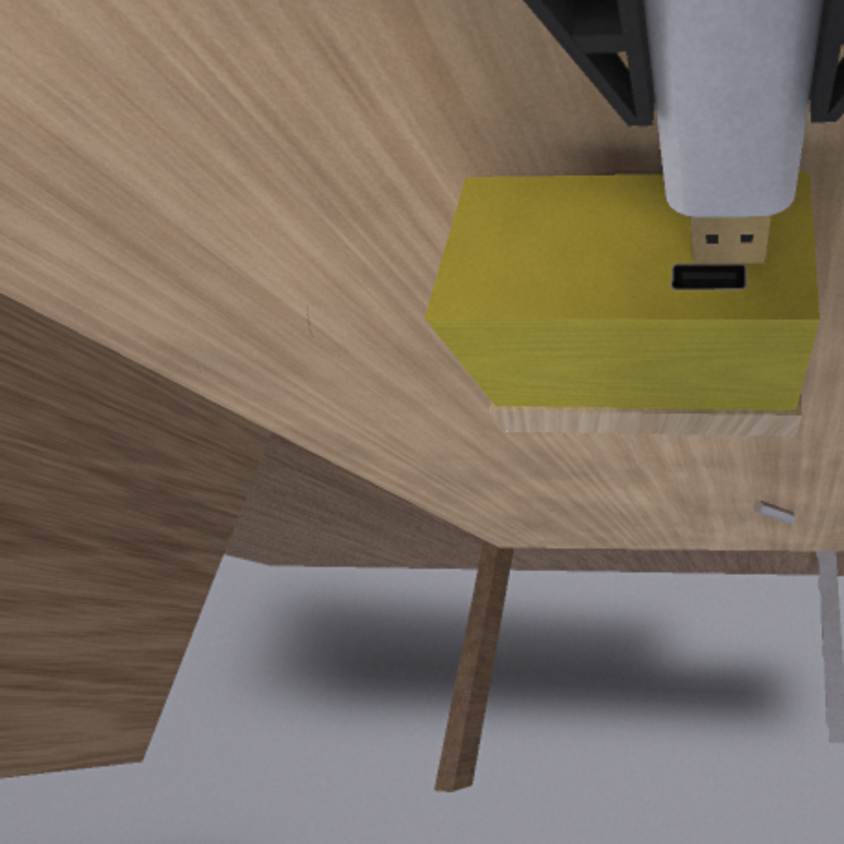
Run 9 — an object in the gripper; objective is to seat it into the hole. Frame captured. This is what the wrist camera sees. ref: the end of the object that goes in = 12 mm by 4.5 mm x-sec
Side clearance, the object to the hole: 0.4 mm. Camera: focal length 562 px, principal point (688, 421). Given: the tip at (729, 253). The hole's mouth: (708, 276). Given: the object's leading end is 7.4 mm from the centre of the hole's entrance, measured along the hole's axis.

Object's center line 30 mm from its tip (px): (731, 73)
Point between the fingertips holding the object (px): (731, 108)
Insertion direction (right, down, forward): [0.05, 0.43, 0.90]
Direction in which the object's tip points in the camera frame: [0.05, 0.43, 0.90]
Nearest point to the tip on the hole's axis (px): (707, 247)
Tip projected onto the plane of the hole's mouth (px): (728, 283)
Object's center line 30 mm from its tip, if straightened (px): (731, 73)

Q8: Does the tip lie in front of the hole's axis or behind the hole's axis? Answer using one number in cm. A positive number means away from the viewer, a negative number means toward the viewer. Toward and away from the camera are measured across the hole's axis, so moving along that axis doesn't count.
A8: -0.15
